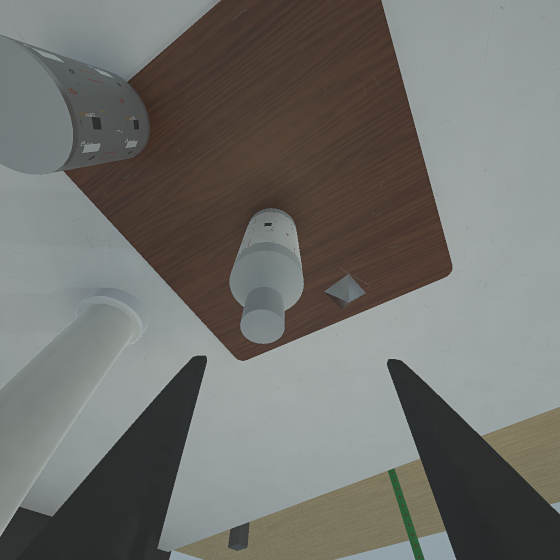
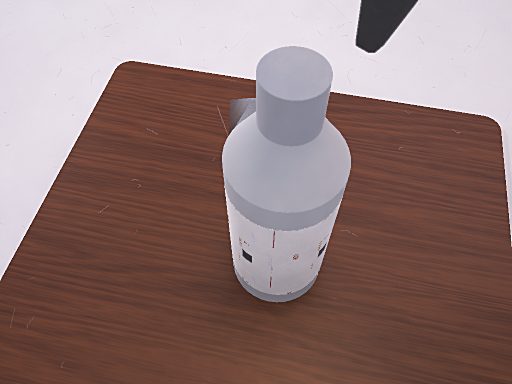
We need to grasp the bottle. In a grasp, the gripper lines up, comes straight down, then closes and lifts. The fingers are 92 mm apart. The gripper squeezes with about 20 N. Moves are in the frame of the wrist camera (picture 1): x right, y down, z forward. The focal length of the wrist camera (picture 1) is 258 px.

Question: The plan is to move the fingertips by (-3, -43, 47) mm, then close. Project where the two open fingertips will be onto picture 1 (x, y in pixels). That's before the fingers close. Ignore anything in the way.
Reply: (222, 275) and (355, 278)

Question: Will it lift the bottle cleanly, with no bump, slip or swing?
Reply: No

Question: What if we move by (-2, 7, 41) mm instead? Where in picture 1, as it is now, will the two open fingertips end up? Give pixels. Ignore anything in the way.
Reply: (221, 349) and (359, 352)

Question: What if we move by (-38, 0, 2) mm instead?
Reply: (133, 357) and (311, 360)
